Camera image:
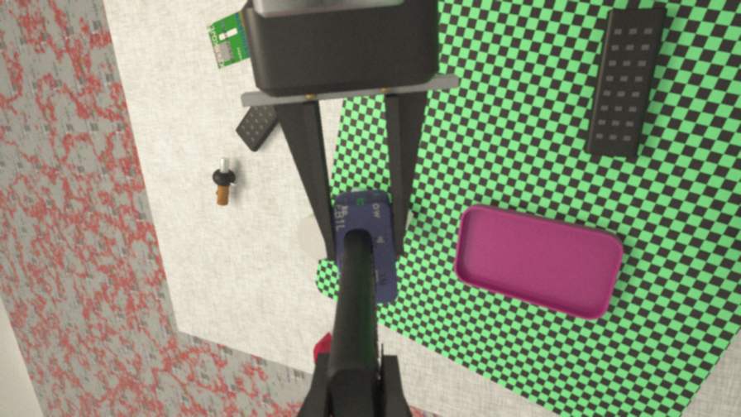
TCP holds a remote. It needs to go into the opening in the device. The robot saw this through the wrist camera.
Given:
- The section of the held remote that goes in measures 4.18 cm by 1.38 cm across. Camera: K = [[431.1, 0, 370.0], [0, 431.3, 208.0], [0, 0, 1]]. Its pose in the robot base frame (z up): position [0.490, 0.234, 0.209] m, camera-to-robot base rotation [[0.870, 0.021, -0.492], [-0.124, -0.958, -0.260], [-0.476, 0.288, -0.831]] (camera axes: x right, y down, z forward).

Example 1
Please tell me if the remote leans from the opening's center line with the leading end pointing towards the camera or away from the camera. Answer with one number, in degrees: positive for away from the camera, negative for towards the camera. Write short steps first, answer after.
If it were straight, the remote would be seen about 23° from end-on
It's seen about 23° from end-on
Its rear end leans 23 - 23 = 0°
Answer: 0
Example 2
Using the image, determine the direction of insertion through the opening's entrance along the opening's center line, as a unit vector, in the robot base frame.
[-0.49, 0.00, -0.87]
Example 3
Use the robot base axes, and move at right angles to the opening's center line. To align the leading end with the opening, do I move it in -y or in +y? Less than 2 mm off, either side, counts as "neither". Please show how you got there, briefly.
Move right ≈ 0.1 mm, along [0.86, -0.15, -0.49]
Move away from the camera ≈ 0.9 mm, along [-0.13, -0.99, 0.08]
y: 0.1 × -0.15 + 0.9 × -0.99 = -0.9 mm
Answer: neither
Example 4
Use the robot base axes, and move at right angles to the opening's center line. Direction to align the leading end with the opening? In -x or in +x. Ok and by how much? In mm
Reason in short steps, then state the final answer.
Move right ≈ 0.1 mm, along [0.86, -0.15, -0.49]
Move away from the camera ≈ 0.9 mm, along [-0.13, -0.99, 0.08]
x: 0.1 × 0.86 + 0.9 × -0.13 = 0.0 mm
Answer: 0.0 mm
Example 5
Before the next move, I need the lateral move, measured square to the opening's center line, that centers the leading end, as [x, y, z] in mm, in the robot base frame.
[-0.1, -0.9, 0.0]
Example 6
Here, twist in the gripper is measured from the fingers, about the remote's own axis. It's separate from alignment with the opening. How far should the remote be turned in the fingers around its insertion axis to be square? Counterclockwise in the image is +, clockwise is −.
-7°
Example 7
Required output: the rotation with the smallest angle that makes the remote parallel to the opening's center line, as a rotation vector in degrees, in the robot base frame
[0, 0, 0]
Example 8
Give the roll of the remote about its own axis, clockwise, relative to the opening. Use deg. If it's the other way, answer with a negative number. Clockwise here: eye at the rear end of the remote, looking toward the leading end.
0
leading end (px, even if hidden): (360, 267)
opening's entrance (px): (360, 265)
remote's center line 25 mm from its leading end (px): (359, 287)
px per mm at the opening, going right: 1.8
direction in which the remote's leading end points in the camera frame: [-0.01, -0.26, 0.96]
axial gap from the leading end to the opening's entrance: 4.5 mm
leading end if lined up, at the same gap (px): (360, 268)
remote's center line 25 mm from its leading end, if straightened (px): (359, 286)
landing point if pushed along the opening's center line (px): (360, 264)
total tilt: 0 degrees
